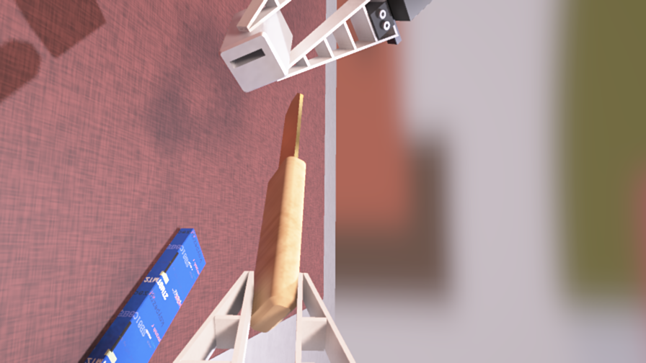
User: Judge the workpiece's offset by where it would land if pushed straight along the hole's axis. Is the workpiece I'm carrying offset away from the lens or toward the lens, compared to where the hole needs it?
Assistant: It's offset away from the lens.
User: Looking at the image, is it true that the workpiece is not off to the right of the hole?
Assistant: No
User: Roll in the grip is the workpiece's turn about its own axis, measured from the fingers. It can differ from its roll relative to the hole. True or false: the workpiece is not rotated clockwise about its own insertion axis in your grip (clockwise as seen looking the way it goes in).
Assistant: False
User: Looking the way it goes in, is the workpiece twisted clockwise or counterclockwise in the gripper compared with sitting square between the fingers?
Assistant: It's twisted clockwise in the gripper.
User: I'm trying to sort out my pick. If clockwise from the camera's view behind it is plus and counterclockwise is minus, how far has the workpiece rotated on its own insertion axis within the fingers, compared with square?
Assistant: 28.1°
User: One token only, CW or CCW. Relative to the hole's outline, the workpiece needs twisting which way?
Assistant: CW
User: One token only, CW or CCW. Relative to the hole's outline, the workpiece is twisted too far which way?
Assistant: CCW
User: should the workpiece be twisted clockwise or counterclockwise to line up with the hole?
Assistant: clockwise
